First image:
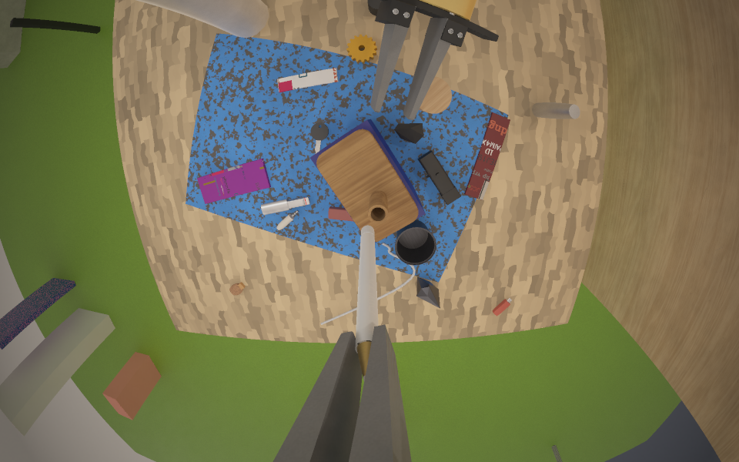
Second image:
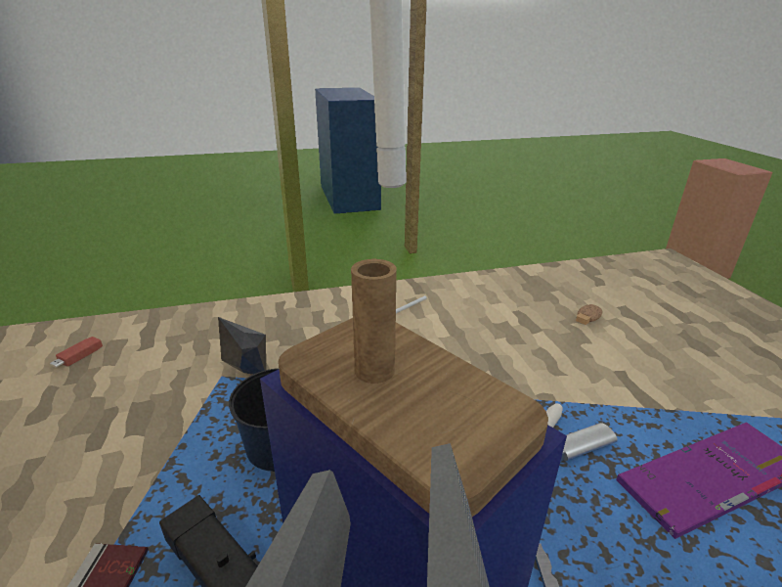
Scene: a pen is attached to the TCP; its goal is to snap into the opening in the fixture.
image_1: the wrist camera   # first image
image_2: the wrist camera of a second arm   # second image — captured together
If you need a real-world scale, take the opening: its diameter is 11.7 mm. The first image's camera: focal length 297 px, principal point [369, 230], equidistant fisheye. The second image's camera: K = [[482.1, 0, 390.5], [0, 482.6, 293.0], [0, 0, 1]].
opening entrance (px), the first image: [378, 214]
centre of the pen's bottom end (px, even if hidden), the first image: [367, 230]
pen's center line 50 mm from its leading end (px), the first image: [367, 266]
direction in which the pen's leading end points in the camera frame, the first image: [0.00, -0.40, 0.92]
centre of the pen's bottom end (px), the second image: [392, 184]
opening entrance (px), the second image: [373, 268]
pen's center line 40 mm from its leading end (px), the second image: [387, 52]
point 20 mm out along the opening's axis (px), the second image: [373, 216]
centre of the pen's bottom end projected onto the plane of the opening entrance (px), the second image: [391, 264]
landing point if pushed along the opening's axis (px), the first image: [369, 216]
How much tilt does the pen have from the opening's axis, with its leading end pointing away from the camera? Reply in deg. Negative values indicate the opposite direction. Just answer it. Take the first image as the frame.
-1
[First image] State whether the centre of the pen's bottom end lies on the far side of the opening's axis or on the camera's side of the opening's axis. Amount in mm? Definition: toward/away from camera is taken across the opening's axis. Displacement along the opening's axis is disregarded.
far side, 3 mm
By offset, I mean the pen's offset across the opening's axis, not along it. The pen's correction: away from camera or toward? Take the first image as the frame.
Toward the camera.
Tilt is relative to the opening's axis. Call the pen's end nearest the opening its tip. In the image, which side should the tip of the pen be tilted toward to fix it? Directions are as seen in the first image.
Right
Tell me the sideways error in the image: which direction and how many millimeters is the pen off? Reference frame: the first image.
Left, 7 mm
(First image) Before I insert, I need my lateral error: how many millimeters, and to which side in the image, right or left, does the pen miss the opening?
7 mm, left
